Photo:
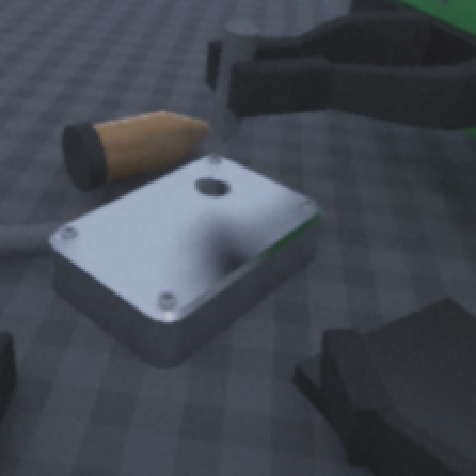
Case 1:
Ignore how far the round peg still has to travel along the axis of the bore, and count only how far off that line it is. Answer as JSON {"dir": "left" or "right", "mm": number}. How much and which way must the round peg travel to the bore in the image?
{"dir": "left", "mm": 2}

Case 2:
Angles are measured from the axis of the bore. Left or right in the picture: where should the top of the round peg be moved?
Left

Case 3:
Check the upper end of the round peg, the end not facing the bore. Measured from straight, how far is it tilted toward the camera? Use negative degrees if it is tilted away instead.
7°

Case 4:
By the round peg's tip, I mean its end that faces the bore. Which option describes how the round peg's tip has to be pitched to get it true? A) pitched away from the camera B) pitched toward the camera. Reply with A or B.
B

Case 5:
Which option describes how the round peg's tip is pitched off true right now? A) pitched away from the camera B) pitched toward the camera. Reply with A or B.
A

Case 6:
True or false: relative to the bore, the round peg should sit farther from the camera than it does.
False

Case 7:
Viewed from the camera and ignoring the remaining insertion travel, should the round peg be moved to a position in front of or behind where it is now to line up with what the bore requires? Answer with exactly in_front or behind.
in_front

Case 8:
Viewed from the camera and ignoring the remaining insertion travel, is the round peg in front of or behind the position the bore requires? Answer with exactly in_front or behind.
behind
